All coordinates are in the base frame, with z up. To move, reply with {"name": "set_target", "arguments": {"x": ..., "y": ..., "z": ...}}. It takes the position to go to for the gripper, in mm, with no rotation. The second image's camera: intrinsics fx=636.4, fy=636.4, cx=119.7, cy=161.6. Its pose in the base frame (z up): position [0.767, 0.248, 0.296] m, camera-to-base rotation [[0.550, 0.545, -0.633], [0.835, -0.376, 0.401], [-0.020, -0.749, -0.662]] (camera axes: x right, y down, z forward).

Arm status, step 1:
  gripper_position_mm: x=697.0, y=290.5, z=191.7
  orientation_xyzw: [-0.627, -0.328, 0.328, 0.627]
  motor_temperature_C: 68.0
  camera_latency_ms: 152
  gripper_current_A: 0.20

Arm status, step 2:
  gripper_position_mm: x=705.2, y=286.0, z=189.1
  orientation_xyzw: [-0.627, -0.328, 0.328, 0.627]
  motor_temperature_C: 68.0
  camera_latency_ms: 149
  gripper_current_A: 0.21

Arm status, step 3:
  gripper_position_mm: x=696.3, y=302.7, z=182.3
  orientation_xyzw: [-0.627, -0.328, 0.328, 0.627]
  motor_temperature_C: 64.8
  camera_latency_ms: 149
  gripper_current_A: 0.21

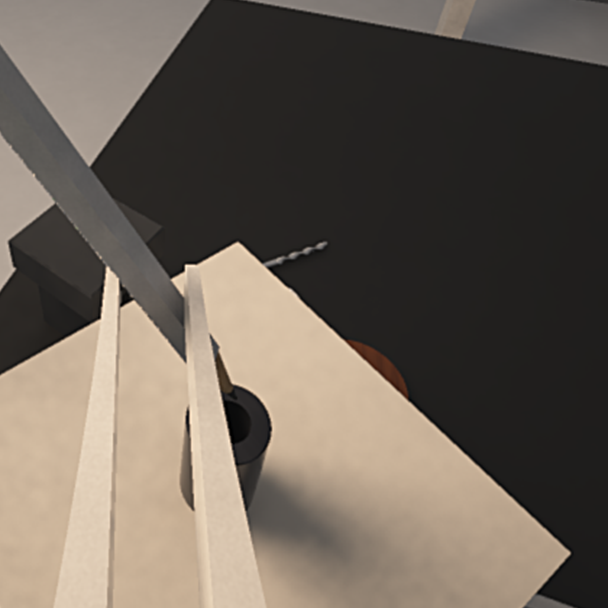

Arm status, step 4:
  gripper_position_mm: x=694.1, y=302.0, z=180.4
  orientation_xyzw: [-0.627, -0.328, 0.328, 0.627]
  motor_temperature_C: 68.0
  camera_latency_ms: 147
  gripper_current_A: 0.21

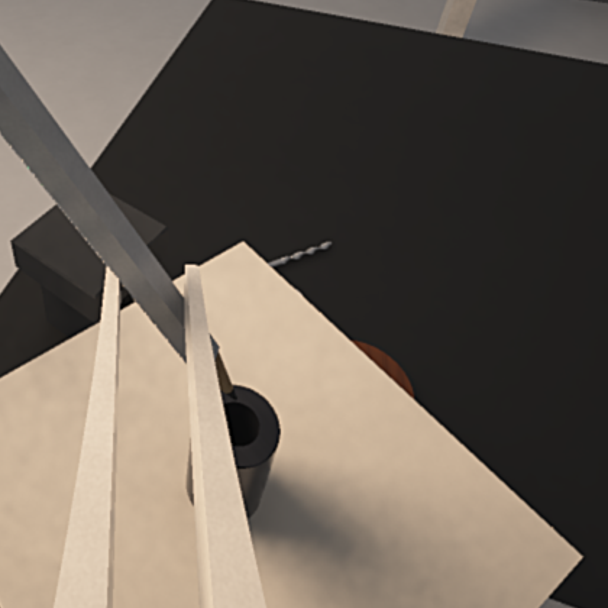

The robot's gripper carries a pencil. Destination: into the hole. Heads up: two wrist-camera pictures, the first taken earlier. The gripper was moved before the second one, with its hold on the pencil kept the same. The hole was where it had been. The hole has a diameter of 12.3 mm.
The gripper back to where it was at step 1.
{"name": "set_target", "arguments": {"x": 697.0, "y": 290.5, "z": 191.7}}
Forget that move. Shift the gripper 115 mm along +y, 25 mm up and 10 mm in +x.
{"name": "set_target", "arguments": {"x": 704.1, "y": 417.0, "z": 205.4}}
